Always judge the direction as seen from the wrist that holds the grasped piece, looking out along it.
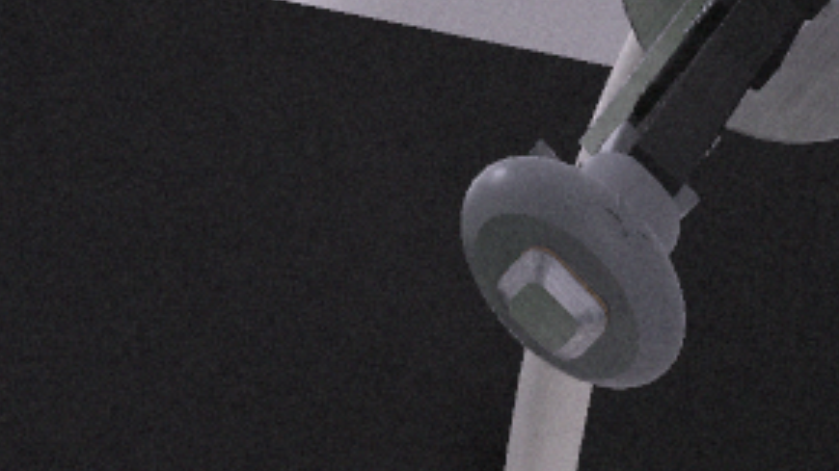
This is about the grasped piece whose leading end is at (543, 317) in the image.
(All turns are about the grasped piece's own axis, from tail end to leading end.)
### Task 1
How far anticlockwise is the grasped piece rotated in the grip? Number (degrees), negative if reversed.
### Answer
3
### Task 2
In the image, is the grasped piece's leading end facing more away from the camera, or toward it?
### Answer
toward
